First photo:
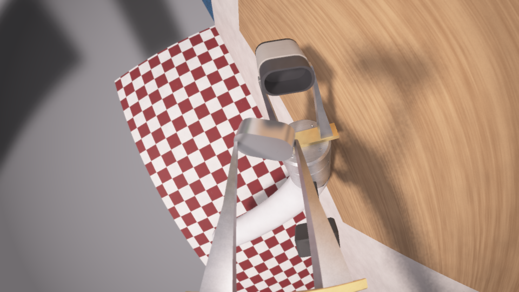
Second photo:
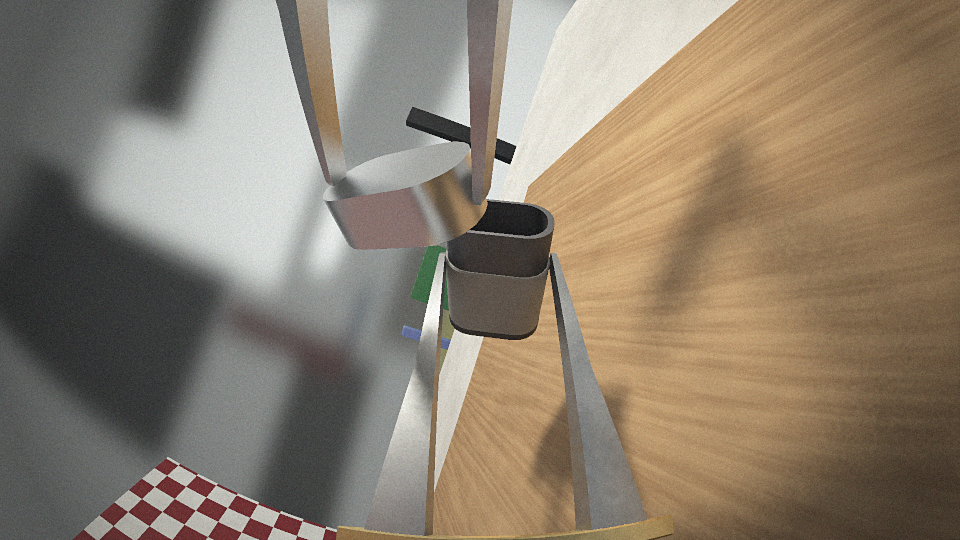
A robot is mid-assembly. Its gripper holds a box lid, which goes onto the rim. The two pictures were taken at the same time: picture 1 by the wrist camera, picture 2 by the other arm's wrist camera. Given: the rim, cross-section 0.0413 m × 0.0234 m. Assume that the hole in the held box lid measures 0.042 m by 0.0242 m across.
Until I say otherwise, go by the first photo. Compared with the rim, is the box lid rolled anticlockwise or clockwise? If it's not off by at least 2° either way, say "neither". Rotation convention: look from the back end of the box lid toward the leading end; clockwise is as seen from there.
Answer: clockwise
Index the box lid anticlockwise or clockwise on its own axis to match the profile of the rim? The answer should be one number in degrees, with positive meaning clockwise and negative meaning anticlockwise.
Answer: -10
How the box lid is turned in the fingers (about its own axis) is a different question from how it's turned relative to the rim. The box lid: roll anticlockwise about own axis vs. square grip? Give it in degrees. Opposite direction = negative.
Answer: 0
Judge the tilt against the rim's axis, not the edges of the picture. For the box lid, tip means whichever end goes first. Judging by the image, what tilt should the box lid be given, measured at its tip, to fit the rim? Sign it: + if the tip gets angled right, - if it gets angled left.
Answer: -17°
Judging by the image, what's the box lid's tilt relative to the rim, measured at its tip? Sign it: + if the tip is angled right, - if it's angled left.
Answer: 17°
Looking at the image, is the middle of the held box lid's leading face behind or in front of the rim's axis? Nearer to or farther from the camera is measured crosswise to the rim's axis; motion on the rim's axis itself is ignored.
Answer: behind
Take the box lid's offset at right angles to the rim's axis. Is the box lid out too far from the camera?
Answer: Yes
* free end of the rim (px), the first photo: [288, 81]
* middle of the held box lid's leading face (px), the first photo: [267, 131]
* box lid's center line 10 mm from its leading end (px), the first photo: [264, 141]
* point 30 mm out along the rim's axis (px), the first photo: [297, 106]
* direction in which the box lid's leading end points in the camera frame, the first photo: [0.23, -0.76, 0.61]
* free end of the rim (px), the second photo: [500, 216]
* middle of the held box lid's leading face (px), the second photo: [413, 220]
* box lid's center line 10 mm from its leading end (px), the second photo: [400, 190]
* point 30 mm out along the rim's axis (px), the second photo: [504, 143]
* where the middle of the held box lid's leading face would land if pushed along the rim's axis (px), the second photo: [418, 265]
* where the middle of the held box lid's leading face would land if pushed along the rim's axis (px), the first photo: [265, 116]
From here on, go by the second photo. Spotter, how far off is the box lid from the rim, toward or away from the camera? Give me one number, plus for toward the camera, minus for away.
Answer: +26 mm
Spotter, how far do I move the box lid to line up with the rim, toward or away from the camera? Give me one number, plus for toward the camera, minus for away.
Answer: -26 mm
